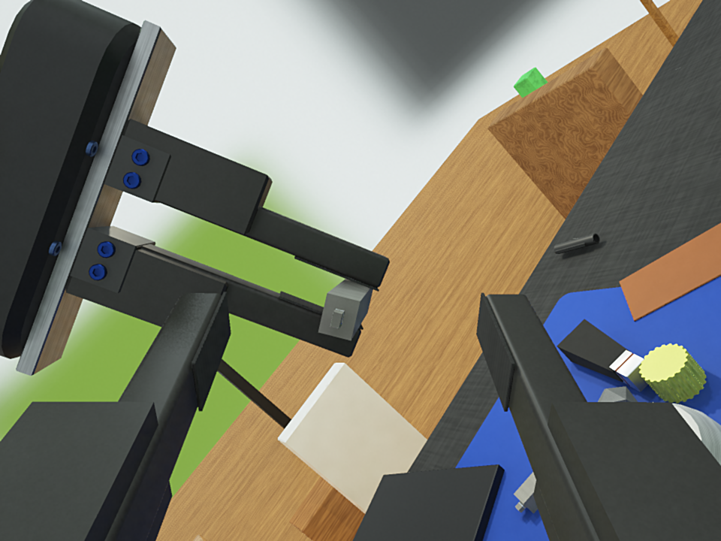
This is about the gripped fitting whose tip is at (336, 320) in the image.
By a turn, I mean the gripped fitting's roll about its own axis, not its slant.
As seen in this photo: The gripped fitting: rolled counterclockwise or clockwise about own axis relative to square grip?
Counterclockwise
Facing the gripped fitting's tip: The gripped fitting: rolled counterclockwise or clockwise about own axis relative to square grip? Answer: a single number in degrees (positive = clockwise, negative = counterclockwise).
-8.7
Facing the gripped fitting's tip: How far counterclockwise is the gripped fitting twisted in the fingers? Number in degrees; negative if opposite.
8.7
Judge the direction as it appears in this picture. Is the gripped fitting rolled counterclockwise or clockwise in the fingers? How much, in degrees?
Counterclockwise, 8.7°
